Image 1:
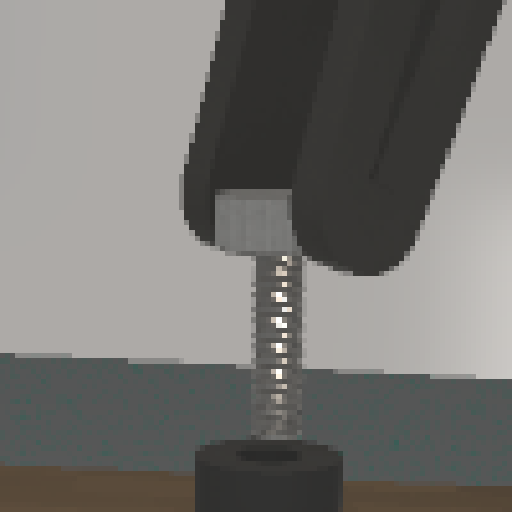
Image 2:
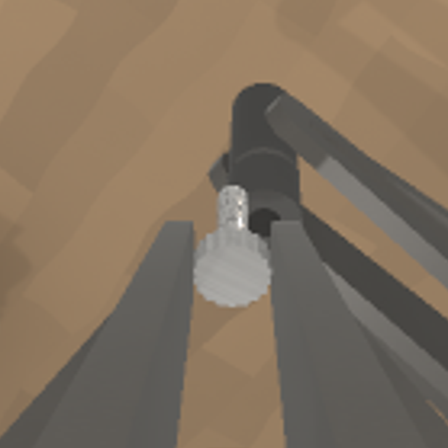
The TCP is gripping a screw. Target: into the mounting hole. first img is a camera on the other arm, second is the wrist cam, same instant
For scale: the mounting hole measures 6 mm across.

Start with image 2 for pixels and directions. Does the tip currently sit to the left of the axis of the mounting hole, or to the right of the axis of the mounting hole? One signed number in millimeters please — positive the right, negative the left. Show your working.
Tip at (232, 196), mounting hole at (263, 223)
Gap along the axis ≈ 0.2 mm
Pushed straight in, it lands at (232, 195)
Its miss has a component of 31.7 px to the left
Scale that way ≈ 5.84 px/mm
Offset = 31.7 / 5.84 = 5.4 mm
=> -5.4

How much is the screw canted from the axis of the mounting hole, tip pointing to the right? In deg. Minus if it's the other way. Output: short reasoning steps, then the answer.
Tip at (232, 196)
20 mm back along its center line: (232, 266)
If it were straight, that would be at (229, 263)
The difference has a component of 2.9 px to the right
At about 6.58 px/mm, that's 2.9 / 6.58 = 0.4 mm
Its rear end leans asin(0.4 / 20) = 1° that way, so its tip points to the left
=> -1

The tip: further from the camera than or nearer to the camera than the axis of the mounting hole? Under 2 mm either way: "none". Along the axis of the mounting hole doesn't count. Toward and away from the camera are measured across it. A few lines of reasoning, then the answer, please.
Image 2: tip at (232, 196), mounting hole at (263, 223)
Image 1: tip at (276, 434), mounting hole at (268, 454)
Let g be the gap along the axis, d the offset away from image 2's camera, and s the offset to the right in image 2
s ≈ -5.4 mm
In image 2 it looks -4.6 mm out along the axis: 0.54 g + 0.84 d + 0.03 s = -4.6
In image 1 it looks 1.9 mm out along the axis: 0.97 g - 0.14 d - 0.17 s = 1.9
Solving: g = 0.2 mm, d = -5.4 mm
=> Nearer
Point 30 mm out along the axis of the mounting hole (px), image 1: (275, 115)
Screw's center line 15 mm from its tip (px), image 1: (278, 276)
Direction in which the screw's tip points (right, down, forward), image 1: [-0.01, 0.96, 0.26]
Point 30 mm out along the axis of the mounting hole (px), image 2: (264, 331)
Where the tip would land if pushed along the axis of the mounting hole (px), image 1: (276, 436)
